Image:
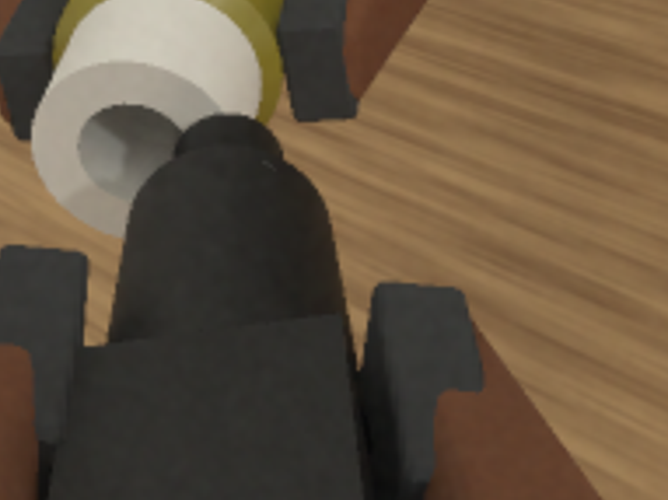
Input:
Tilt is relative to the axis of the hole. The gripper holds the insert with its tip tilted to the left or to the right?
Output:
The tip is tilted to the left.
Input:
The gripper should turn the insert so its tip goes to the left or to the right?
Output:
So the tip goes to the right.
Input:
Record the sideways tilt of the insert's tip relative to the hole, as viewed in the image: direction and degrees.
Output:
Left, 7°
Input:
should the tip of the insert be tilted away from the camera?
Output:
no
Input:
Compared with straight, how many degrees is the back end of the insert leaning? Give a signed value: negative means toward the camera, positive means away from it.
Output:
-7°
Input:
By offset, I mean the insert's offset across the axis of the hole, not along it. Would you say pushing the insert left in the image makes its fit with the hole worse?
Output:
No
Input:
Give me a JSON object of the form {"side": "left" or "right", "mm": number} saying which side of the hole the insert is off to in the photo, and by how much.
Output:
{"side": "right", "mm": 6.7}
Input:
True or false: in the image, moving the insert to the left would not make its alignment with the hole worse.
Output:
True
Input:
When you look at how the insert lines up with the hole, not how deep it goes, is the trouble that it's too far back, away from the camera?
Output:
No
